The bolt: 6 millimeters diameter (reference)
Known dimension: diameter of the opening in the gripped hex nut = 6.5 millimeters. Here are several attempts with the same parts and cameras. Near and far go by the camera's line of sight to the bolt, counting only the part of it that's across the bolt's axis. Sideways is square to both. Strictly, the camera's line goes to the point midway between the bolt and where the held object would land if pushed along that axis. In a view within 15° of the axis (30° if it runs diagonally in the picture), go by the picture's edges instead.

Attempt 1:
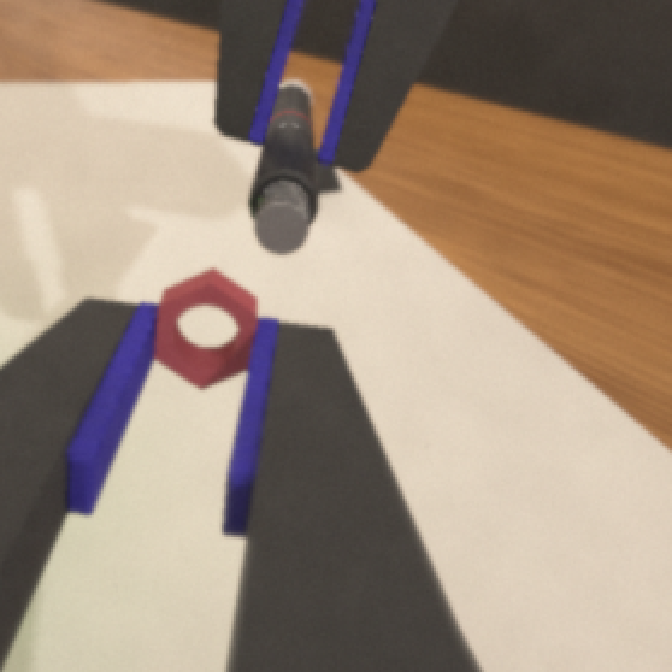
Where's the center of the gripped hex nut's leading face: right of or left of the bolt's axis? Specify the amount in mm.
left, 5.6 mm
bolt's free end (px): (281, 229)
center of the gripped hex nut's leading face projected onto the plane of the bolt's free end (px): (213, 303)

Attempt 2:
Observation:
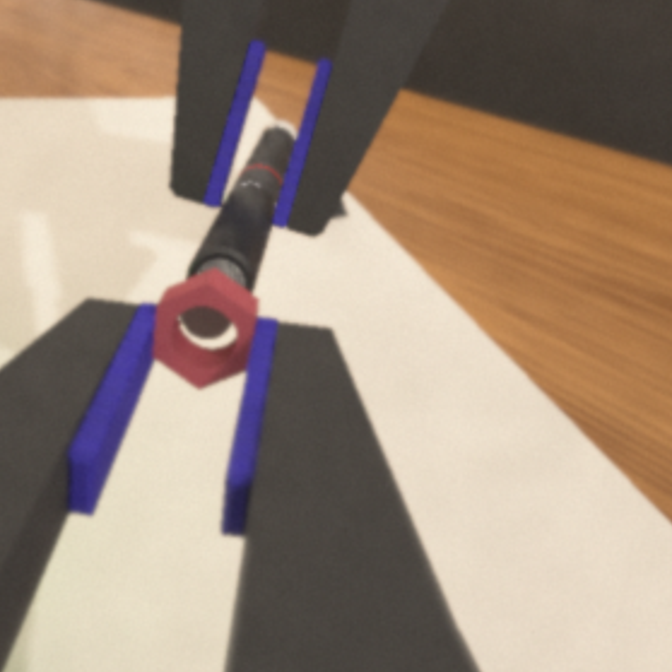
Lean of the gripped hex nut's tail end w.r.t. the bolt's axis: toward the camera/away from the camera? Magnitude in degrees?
0°
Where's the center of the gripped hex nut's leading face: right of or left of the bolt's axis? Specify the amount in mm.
right, 0.6 mm
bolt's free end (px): (206, 315)
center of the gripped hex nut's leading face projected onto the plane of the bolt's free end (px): (214, 308)

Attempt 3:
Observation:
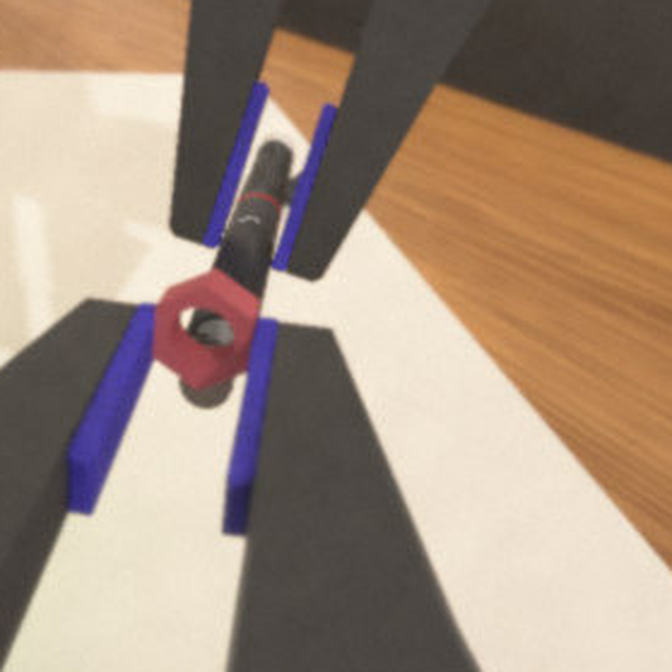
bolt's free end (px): (205, 385)
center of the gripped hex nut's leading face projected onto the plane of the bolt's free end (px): (213, 314)

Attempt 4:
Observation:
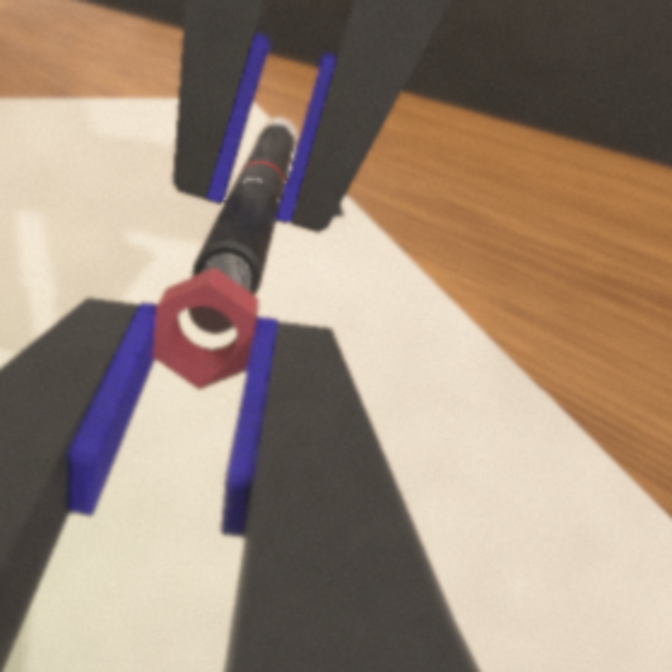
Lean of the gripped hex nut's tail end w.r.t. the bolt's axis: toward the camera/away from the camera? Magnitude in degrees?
0°
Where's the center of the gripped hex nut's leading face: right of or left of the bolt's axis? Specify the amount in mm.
0.0 mm
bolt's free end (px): (214, 309)
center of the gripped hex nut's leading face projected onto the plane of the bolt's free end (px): (213, 310)

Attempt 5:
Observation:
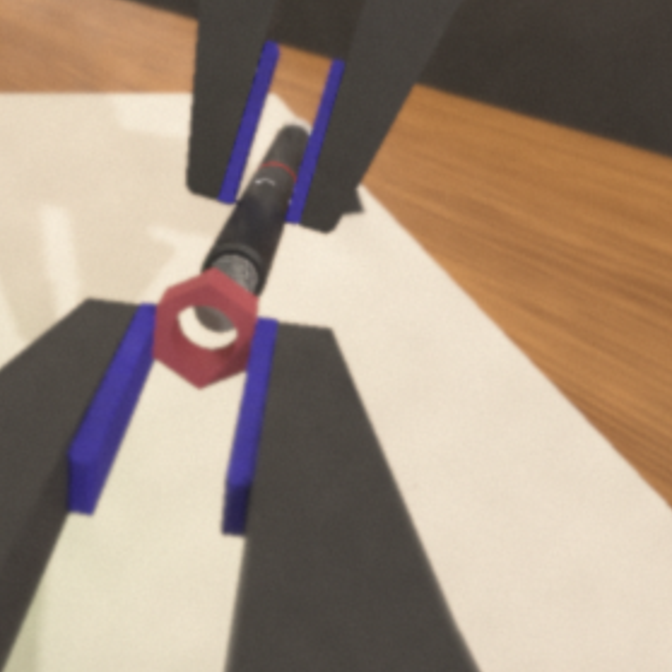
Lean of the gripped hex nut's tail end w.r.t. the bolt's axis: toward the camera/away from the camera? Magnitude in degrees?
toward, 1°
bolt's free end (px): (218, 309)
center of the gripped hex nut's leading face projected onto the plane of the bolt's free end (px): (220, 297)

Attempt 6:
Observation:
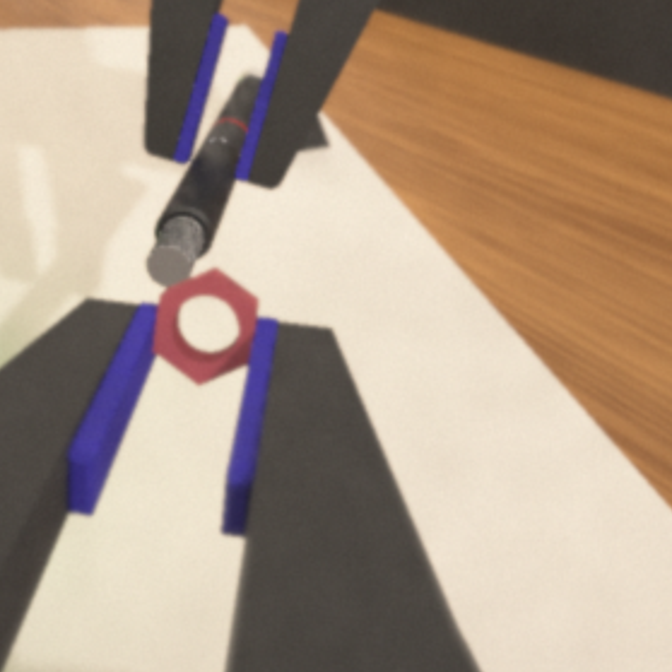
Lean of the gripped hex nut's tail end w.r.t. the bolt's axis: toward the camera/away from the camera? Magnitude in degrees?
toward, 17°
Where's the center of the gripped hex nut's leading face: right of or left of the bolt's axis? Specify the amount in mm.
right, 6.6 mm
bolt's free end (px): (168, 267)
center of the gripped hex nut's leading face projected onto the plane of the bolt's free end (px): (232, 249)

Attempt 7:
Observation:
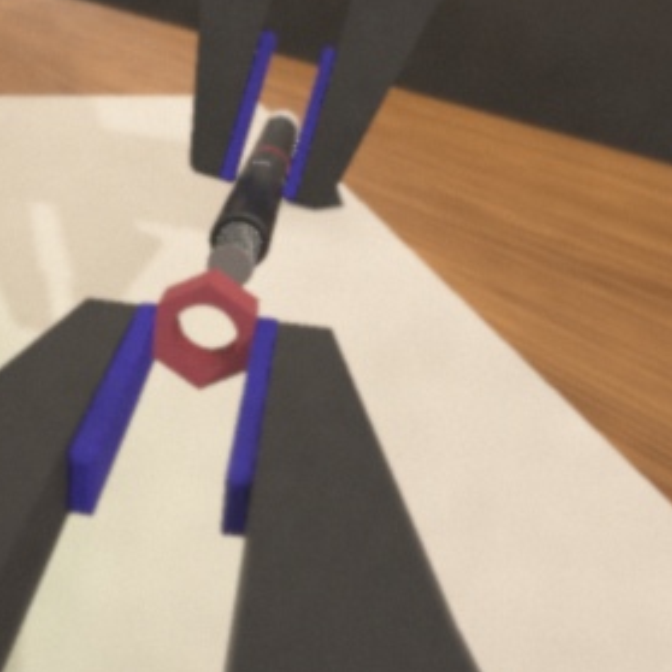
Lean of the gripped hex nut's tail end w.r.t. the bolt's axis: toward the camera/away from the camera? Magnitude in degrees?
0°
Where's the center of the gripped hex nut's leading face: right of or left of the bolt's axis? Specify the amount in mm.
0.0 mm
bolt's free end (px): (229, 267)
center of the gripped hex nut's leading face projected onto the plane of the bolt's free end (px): (229, 267)

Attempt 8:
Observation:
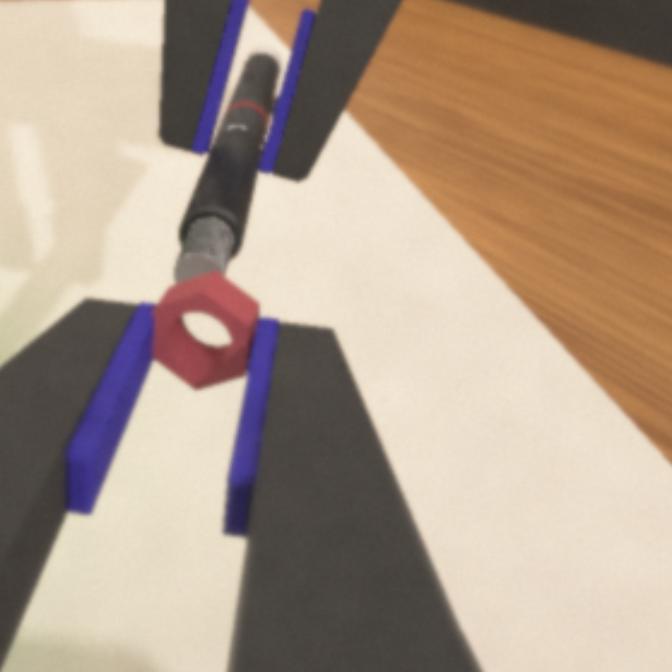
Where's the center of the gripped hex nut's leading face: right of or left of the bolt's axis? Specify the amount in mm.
right, 2.7 mm
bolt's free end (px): (198, 276)
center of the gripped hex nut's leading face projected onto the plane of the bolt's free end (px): (223, 275)
